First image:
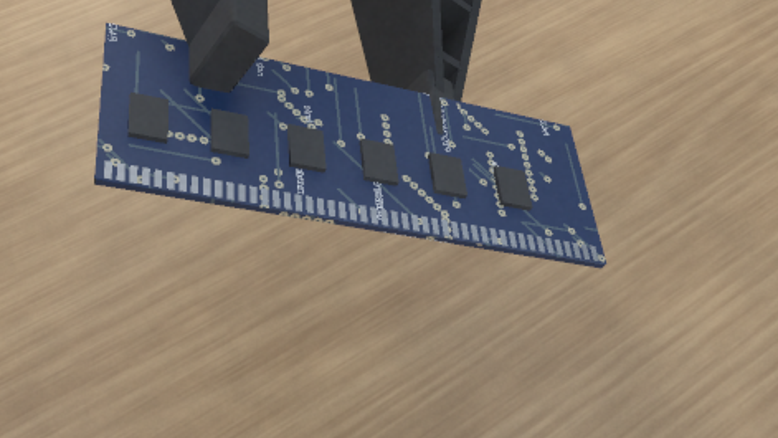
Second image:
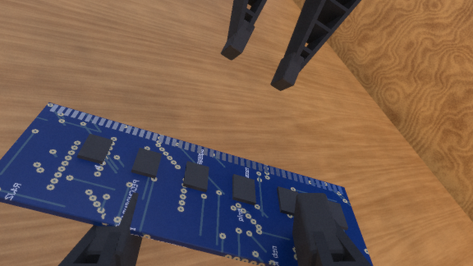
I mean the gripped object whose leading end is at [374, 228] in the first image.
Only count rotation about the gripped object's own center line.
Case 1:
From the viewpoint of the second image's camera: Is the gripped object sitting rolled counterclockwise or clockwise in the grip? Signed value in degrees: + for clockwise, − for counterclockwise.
+18
